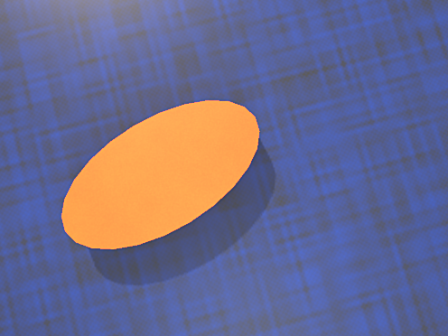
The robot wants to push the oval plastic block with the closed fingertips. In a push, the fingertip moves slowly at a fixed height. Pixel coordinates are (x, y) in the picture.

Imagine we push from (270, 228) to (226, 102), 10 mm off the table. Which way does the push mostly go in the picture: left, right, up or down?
up

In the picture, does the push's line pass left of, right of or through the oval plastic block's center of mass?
Right of it

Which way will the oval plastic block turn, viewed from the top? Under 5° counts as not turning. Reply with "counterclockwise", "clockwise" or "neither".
counterclockwise
